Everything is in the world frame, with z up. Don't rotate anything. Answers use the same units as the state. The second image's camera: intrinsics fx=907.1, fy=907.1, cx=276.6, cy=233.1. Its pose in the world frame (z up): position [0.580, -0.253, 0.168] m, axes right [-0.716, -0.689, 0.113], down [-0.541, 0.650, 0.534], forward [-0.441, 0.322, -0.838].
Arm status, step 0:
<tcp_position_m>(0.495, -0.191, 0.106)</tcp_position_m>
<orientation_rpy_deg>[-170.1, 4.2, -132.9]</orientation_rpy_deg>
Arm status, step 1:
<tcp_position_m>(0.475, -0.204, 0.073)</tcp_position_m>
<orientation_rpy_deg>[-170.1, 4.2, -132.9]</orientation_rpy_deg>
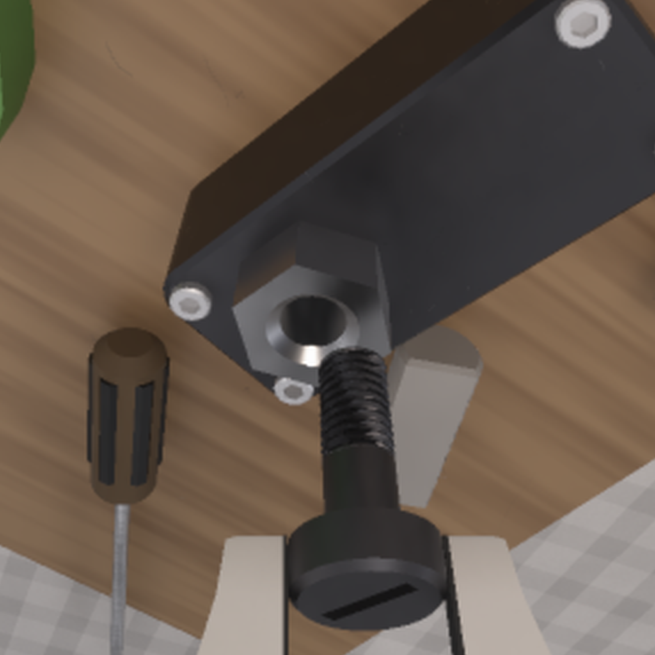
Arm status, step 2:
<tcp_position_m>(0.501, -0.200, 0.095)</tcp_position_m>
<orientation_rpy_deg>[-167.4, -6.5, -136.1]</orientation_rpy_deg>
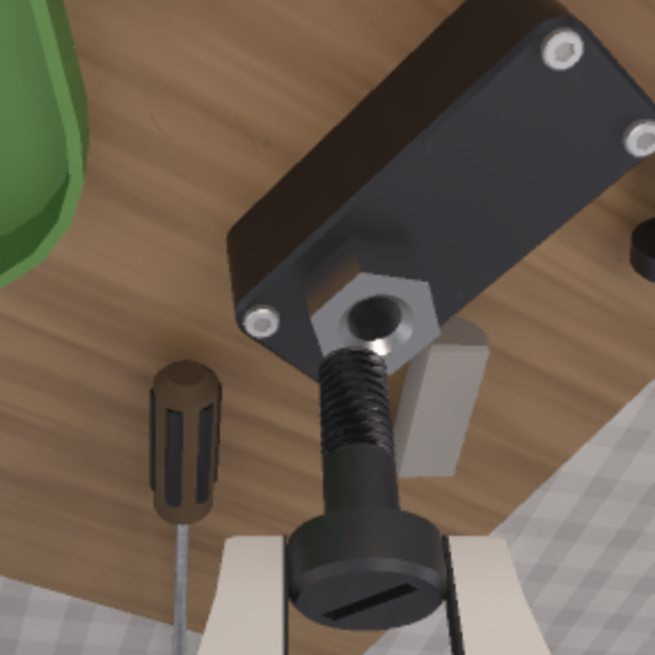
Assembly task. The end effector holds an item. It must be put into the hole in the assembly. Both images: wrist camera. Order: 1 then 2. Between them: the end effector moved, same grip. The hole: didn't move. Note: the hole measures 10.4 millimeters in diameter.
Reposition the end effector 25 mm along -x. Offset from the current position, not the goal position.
(-0.025, 0.000, 0.000)
